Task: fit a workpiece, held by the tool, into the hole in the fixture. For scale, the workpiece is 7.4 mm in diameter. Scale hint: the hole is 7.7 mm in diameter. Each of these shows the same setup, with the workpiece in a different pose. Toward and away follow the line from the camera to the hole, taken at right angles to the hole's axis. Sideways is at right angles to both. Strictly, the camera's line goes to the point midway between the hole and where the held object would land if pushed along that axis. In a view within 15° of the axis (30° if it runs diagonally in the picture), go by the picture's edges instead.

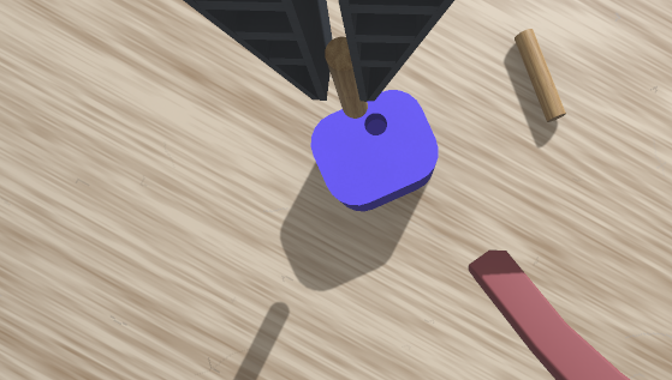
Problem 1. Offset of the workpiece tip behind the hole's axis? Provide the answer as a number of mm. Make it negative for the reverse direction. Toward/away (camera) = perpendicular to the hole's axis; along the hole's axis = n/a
0
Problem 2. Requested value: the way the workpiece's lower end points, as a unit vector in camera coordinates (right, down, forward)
[-0.04, 0.02, 1.00]

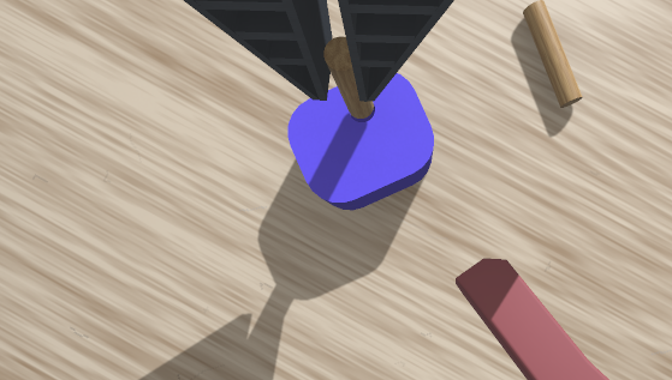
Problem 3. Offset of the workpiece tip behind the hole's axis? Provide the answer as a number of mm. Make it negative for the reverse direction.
0
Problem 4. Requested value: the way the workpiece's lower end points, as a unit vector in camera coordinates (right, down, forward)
[0.01, 0.02, 1.00]
